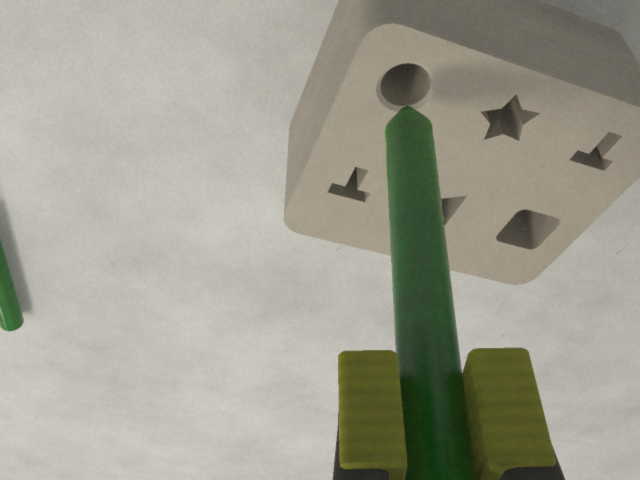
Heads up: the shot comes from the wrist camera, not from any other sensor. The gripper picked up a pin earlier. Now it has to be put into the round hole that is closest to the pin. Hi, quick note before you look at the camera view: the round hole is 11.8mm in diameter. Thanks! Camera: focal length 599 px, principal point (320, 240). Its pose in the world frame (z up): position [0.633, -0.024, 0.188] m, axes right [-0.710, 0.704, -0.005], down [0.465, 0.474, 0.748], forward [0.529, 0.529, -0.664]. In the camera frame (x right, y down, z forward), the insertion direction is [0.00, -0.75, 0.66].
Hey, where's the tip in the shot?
(407, 111)

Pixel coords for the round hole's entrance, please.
(405, 87)

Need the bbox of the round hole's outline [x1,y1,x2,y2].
[380, 65, 431, 108]

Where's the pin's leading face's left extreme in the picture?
(399, 113)

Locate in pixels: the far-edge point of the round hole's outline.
(408, 108)

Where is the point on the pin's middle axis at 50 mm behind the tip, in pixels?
(423, 303)

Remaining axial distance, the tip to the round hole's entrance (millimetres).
9.9 mm

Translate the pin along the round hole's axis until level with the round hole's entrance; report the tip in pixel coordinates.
(403, 86)

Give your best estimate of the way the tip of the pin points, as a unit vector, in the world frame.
[-0.07, -0.02, -1.00]

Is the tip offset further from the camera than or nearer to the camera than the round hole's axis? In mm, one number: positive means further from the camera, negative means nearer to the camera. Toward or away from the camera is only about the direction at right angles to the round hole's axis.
-0.6

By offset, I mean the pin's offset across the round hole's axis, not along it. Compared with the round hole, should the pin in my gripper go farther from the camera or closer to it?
It should go farther from the camera.

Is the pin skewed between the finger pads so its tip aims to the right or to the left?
Right

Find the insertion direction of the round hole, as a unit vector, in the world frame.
[0.00, 0.00, -1.00]

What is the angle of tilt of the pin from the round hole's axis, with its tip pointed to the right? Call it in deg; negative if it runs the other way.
2

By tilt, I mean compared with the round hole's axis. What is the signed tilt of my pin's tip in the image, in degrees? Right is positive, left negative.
2°

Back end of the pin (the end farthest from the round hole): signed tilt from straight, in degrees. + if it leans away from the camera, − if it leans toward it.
3°

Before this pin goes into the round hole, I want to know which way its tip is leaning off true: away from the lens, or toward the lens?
Toward the lens

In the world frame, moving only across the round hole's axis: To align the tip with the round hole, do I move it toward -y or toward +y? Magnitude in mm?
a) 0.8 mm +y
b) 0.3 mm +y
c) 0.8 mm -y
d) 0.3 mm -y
a
